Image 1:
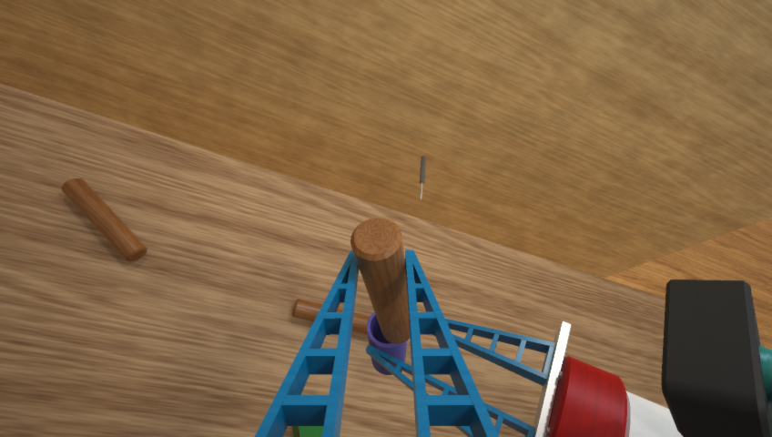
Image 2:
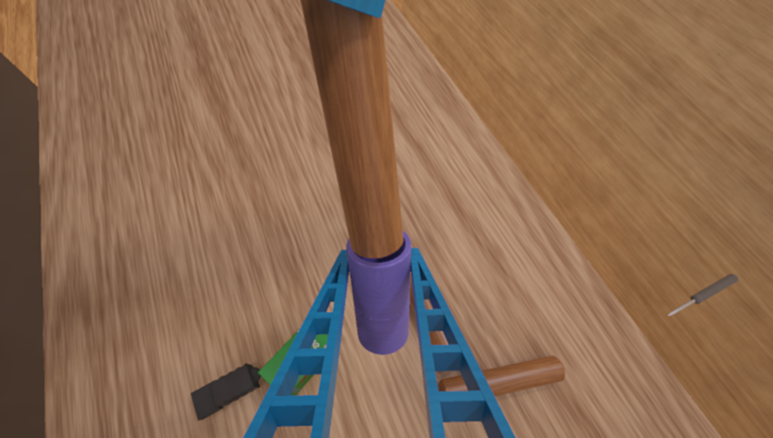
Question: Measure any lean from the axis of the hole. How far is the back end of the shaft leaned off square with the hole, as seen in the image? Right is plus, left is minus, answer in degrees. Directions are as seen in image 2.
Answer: -4°
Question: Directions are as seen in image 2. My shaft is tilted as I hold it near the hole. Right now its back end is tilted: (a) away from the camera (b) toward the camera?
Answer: a
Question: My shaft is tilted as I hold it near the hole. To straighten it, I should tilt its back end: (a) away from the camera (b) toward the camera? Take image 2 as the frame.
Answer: b
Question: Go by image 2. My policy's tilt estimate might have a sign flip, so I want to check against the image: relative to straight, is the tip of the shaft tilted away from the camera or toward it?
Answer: The tip is tilted toward the camera.
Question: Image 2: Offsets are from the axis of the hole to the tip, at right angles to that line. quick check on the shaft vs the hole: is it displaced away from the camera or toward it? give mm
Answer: toward the camera, 8.8 mm
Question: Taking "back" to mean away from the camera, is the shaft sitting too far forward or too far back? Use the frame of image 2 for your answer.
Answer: too far forward
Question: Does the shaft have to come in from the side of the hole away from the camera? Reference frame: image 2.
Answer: No
